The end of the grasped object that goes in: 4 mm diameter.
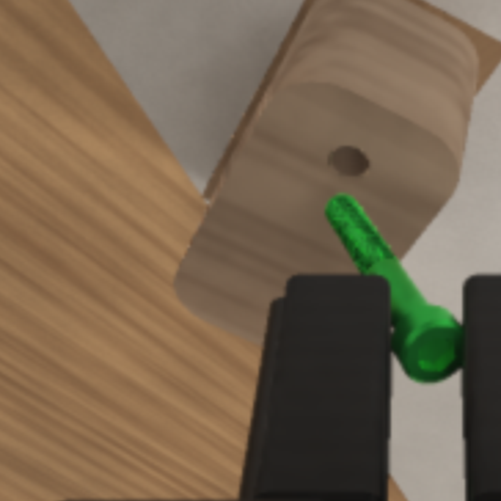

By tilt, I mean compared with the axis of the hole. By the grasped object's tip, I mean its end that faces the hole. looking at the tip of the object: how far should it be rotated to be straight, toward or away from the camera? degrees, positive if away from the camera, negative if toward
-27.9°
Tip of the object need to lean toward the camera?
Yes
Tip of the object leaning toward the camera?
No
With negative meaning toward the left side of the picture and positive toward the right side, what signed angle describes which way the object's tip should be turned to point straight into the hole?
+20.1°
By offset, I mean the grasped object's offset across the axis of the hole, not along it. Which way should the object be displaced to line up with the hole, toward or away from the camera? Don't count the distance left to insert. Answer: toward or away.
toward
